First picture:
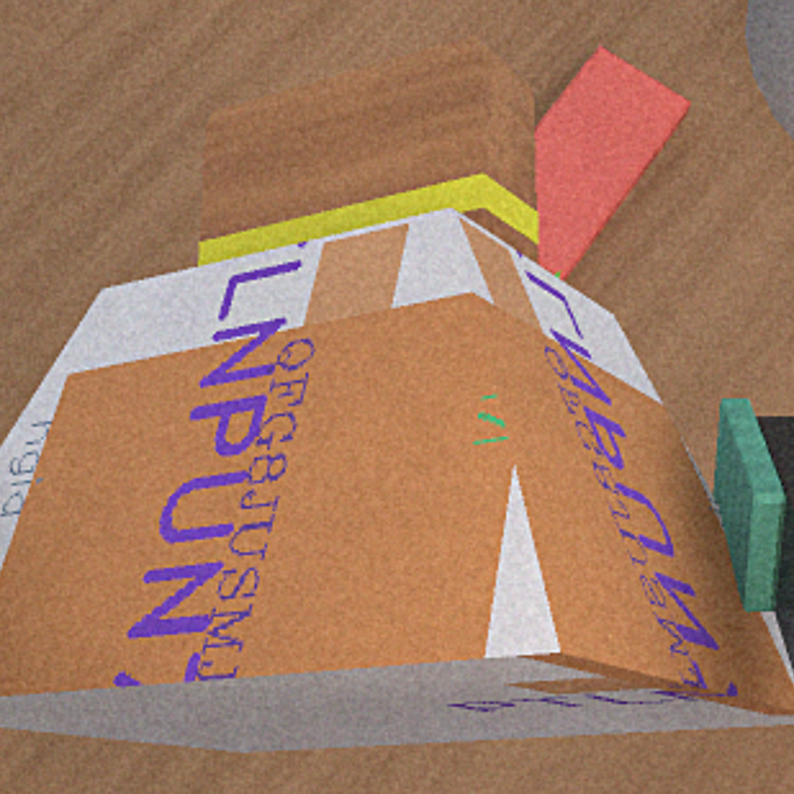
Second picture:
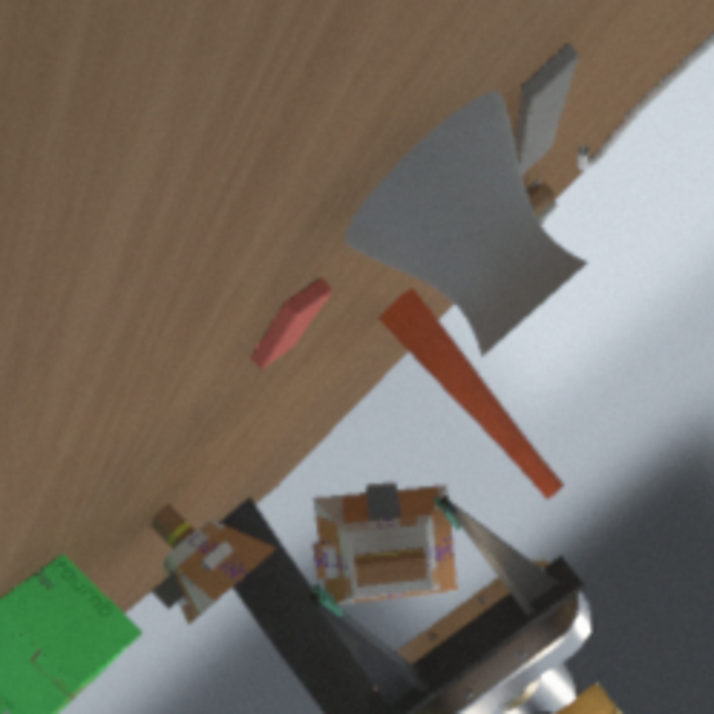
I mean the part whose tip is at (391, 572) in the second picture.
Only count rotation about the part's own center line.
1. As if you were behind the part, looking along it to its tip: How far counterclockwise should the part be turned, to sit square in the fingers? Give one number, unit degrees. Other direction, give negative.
-31
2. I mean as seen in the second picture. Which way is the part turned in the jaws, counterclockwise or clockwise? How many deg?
31° clockwise
